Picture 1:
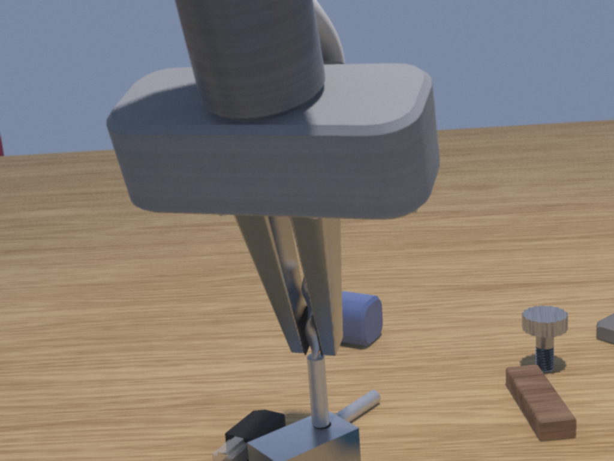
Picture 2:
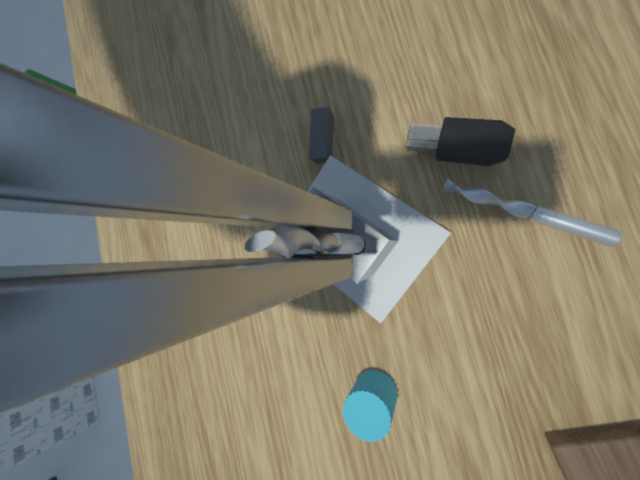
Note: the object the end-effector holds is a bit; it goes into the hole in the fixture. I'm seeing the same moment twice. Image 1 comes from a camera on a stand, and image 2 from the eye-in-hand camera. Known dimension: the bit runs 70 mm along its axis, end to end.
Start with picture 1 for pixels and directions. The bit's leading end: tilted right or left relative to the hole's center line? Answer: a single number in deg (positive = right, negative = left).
0
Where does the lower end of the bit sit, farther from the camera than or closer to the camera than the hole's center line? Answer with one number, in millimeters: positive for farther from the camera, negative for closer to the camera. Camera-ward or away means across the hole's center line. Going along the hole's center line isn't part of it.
0.0
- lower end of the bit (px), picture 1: (320, 424)
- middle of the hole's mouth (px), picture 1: (322, 424)
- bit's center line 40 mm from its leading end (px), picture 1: (314, 335)
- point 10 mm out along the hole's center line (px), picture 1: (320, 403)
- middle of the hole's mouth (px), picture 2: (356, 245)
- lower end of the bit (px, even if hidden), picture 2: (356, 244)
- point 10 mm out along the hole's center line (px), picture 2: (350, 245)
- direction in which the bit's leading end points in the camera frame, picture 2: [0.37, 0.03, 0.93]
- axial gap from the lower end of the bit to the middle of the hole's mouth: 0.2 mm
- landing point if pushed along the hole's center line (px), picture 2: (356, 244)
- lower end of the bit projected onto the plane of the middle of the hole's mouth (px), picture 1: (320, 424)
